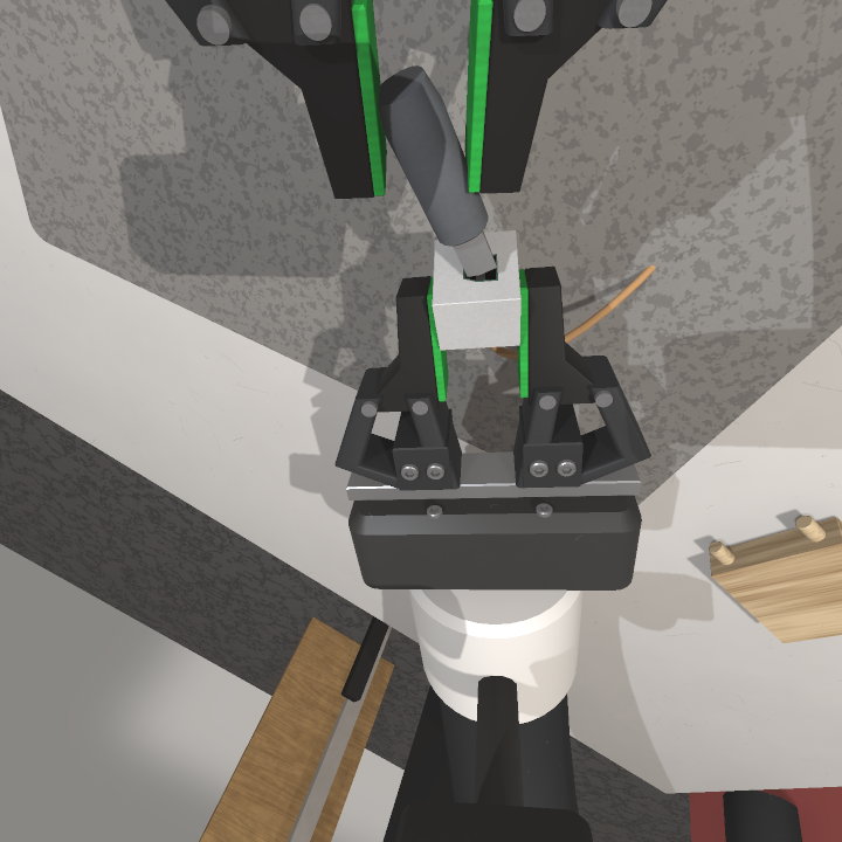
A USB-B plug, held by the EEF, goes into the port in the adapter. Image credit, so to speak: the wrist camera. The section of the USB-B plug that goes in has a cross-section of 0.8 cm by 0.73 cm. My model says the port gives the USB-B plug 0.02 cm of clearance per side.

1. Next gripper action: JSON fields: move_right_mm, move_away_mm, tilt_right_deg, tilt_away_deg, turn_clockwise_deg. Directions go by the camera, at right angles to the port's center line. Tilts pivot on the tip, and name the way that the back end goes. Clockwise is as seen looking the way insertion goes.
{"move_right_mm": 0.1, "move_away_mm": 1.3, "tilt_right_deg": 16, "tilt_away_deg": -2, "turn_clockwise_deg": 11}
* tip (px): (479, 264)
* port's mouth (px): (480, 268)
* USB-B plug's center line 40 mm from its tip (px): (409, 108)
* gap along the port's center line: 3 mm
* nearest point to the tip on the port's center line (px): (479, 260)
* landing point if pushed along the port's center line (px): (480, 272)
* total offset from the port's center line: 1 mm
